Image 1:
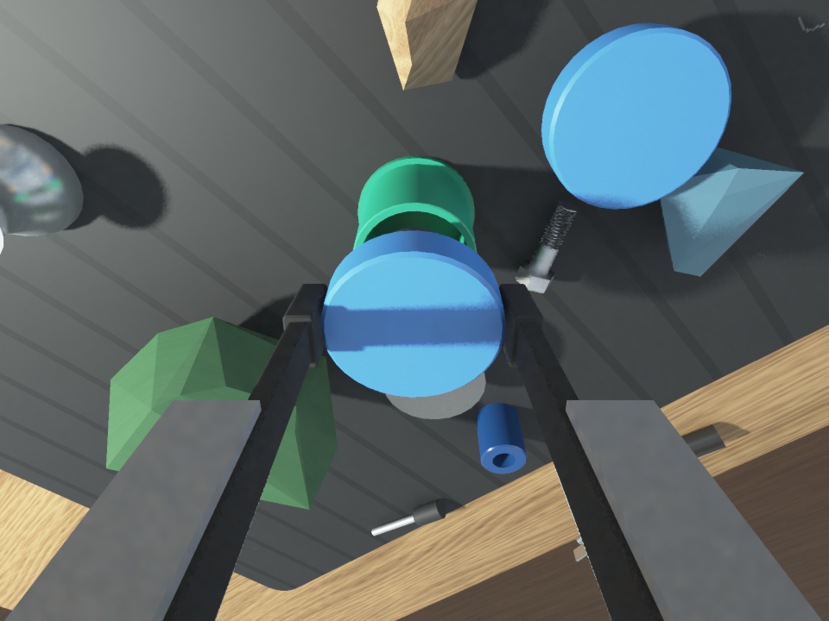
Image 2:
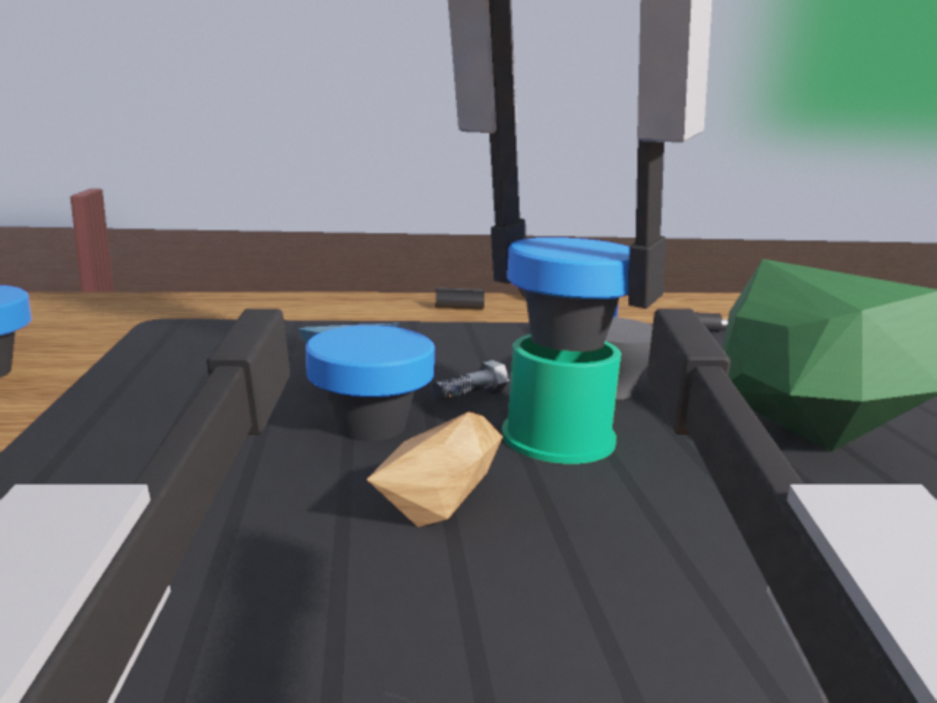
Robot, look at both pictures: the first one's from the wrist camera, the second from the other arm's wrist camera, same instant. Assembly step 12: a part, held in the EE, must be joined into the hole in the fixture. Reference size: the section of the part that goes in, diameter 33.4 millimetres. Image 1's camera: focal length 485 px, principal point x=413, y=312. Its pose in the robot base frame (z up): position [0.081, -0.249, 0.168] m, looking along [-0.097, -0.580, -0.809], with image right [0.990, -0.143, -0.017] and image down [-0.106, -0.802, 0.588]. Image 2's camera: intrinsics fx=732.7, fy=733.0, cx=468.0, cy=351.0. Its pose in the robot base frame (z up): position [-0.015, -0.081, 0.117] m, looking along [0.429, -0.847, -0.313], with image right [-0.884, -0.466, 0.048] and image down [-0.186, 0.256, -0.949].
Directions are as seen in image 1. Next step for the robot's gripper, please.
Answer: It's lined up and straight, so push it straight in.
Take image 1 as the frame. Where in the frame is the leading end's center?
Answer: x=414, y=266
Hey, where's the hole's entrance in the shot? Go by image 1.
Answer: x=414, y=261
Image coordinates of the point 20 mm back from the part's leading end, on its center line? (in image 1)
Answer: x=413, y=304
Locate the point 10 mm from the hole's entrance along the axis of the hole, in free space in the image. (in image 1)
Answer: x=414, y=278
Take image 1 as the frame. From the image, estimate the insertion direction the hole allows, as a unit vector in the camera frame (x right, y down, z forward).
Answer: [0.02, -0.59, 0.81]
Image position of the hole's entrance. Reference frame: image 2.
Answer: x=566, y=347
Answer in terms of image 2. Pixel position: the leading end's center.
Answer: x=567, y=340
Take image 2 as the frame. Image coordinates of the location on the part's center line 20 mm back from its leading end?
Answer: x=572, y=286
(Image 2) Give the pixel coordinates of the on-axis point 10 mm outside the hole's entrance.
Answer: x=569, y=321
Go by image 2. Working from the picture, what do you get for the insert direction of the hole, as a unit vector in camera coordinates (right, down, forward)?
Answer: [-0.05, 0.95, 0.31]
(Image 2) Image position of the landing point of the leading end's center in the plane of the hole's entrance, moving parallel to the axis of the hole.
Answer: x=566, y=347
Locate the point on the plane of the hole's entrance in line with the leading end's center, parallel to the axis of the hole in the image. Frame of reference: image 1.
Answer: x=414, y=261
